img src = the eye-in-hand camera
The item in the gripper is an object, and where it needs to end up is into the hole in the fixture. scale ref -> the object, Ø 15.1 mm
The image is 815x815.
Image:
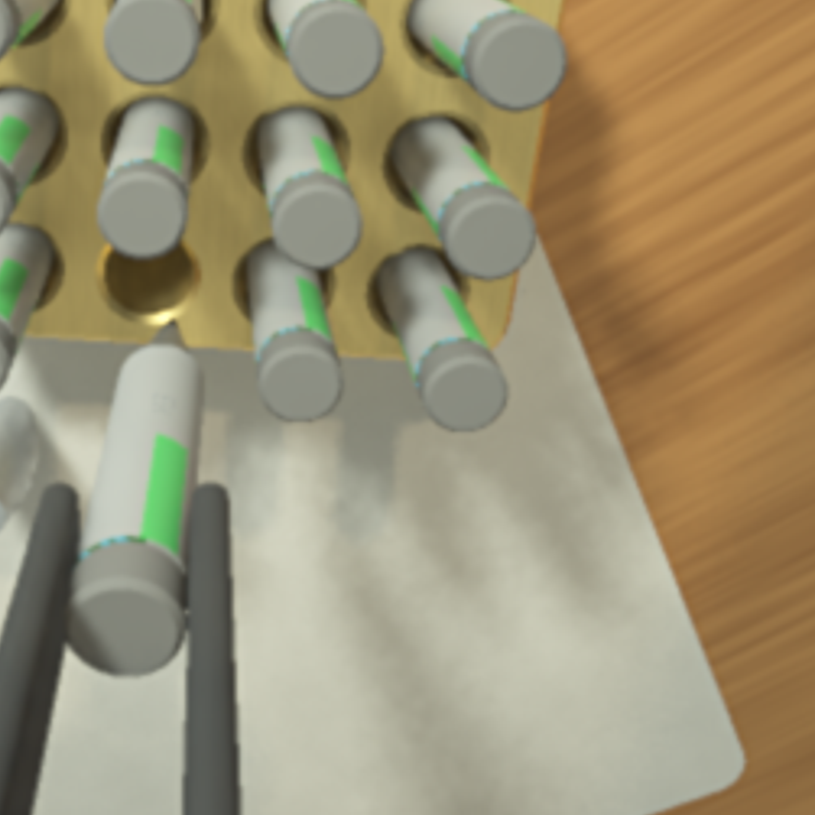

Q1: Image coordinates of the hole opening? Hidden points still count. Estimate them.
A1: (148, 276)
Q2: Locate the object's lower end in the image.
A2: (172, 320)
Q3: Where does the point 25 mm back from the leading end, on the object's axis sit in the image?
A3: (162, 379)
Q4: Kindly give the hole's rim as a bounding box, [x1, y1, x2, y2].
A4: [102, 232, 194, 318]
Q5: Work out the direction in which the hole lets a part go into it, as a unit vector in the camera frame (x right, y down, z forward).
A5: [-0.01, -0.34, 0.94]
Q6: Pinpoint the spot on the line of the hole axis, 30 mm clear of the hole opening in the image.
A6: (140, 333)
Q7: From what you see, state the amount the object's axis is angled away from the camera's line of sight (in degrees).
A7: 25
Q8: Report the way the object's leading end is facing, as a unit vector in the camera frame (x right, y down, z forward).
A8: [0.02, -0.35, 0.93]
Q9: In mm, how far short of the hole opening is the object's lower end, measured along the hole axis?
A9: 21.9 mm
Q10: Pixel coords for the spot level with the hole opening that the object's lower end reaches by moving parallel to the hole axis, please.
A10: (175, 280)
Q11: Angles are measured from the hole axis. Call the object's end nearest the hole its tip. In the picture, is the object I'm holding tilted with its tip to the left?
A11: No
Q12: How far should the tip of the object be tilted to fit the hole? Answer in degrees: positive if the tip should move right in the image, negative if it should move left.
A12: -2°
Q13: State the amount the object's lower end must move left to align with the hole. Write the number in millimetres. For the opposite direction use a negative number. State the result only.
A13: 5.9
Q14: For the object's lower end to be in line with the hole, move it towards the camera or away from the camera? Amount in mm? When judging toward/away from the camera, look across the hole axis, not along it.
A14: 0.3 mm towards
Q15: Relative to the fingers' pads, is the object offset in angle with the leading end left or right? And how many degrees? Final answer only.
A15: 2° right
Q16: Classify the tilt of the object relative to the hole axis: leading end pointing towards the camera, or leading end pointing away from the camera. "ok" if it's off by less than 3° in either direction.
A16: ok
